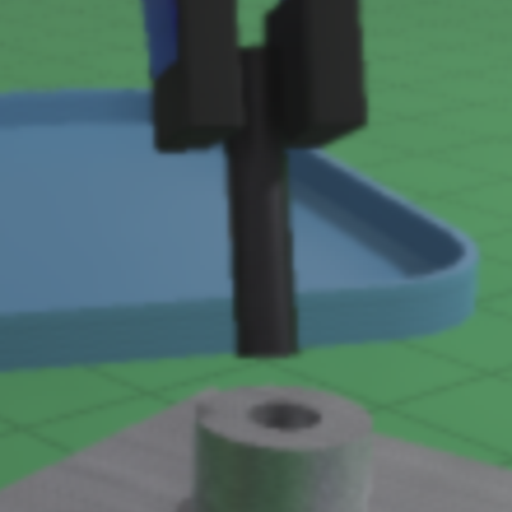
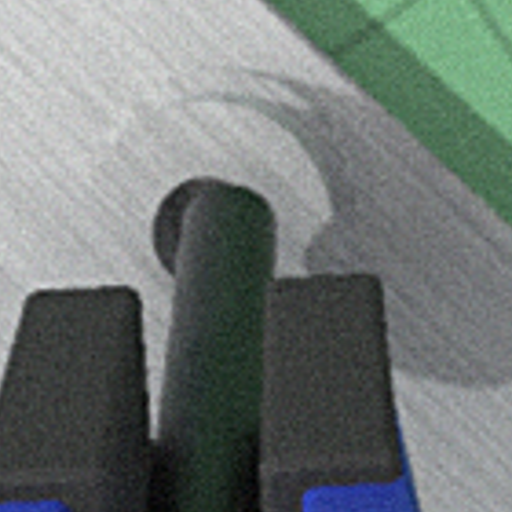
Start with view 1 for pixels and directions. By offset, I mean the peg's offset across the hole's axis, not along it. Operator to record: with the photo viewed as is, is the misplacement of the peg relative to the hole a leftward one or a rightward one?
Leftward
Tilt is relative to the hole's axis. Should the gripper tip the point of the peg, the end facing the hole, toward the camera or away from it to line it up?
Away from it
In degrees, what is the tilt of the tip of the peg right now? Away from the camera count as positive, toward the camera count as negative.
-20.9°
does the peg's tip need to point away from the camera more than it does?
yes
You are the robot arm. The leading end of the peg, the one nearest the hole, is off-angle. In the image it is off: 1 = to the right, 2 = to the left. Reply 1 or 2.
1
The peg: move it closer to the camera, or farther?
Farther
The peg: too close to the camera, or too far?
Too close
